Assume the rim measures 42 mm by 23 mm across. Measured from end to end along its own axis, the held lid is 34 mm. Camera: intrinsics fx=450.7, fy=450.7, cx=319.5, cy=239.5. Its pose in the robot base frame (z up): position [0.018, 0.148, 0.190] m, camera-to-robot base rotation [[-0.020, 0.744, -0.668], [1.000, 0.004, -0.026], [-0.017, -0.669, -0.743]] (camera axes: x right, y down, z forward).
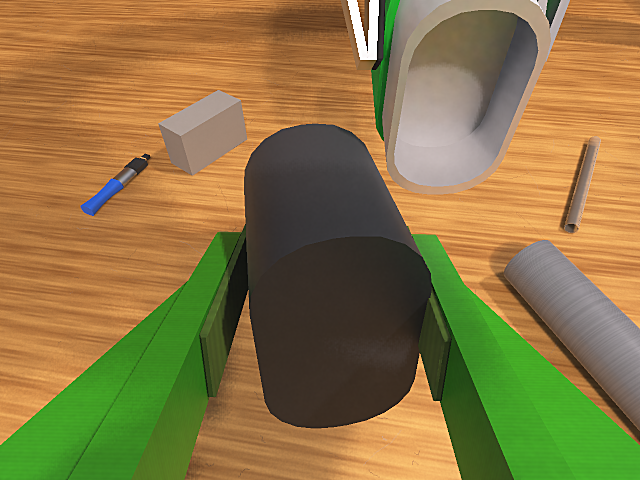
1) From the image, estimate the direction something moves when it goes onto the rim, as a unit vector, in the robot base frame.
[-1.00, 0.00, 0.09]
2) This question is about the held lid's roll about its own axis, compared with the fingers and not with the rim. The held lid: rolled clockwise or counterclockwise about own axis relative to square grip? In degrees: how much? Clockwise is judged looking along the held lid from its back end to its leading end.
1.2° counterclockwise
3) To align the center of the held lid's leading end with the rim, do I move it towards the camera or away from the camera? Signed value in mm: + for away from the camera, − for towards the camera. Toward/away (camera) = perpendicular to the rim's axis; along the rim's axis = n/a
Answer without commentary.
-18.9
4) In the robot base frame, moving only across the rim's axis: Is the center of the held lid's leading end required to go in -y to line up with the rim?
No
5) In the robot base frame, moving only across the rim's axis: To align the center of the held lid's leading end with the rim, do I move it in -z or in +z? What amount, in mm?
22.9 mm +z
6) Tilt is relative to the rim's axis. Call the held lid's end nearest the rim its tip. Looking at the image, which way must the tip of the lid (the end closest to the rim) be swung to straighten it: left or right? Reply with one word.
right
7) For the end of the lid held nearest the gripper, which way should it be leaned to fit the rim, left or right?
left
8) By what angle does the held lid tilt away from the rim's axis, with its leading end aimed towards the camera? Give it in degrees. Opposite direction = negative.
-12.6
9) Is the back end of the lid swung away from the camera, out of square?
No
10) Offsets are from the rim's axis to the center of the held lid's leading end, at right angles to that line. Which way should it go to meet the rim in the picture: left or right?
Right
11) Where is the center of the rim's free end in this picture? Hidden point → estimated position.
(457, 114)
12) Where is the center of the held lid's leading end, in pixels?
(311, 222)
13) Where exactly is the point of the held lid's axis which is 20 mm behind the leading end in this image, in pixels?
(327, 288)
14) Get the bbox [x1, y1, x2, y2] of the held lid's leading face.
[243, 122, 373, 297]
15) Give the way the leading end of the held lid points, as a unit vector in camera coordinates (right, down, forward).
[-0.15, -0.62, 0.77]
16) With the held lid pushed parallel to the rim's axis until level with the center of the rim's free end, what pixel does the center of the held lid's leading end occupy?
(312, 200)
